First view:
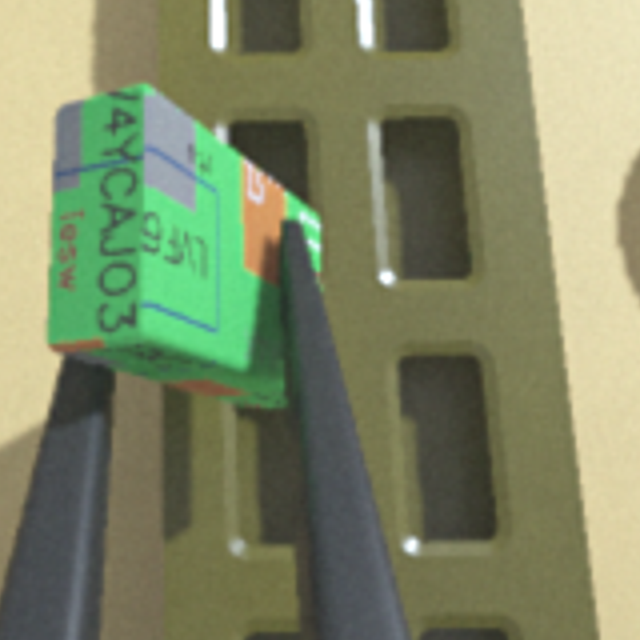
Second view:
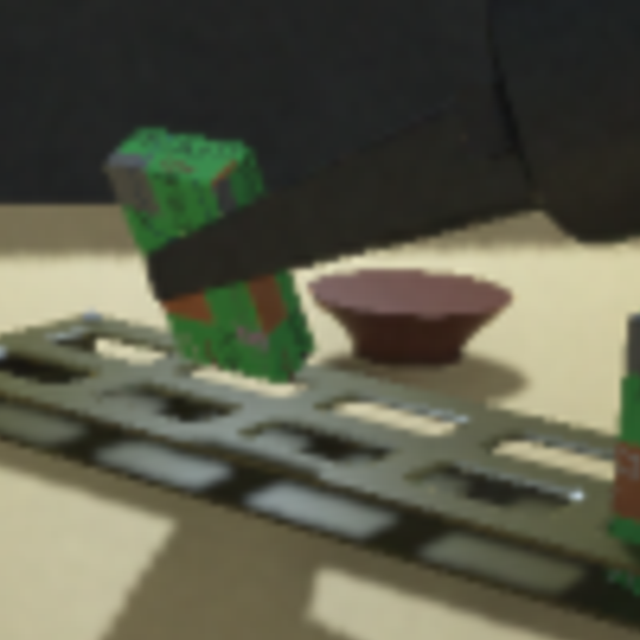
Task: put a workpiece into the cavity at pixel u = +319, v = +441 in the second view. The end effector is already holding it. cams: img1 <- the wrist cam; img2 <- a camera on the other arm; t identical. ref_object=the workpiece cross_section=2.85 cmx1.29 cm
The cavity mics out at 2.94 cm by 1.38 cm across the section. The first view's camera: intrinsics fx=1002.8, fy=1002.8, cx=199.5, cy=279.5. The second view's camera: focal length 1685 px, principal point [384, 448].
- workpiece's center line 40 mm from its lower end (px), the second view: [190, 196]
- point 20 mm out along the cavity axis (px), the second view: [322, 346]
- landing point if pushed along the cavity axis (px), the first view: [275, 332]
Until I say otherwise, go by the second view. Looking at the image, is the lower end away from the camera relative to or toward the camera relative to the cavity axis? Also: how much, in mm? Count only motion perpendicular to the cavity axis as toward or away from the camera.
away, 11.5 mm
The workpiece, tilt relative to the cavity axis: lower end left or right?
right
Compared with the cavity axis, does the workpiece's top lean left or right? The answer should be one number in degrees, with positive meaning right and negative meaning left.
-17
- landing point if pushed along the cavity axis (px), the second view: [248, 422]
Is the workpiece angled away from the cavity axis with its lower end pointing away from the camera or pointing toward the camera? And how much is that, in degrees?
away, 23°
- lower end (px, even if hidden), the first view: [282, 310]
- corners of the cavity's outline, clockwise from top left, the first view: [233, 357], [319, 355], [329, 545], [239, 546]
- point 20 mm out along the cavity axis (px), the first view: [291, 432]
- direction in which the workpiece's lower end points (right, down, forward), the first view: [0.47, 0.23, 0.85]
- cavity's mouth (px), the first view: [280, 449]
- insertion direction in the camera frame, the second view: [-0.04, 0.95, 0.31]
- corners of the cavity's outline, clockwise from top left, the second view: [241, 433], [283, 419], [397, 448], [357, 464]
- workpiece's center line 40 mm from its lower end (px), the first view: [143, 238]
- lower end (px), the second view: [249, 355]
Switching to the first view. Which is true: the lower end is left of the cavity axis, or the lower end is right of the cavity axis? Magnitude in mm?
left, 0.4 mm
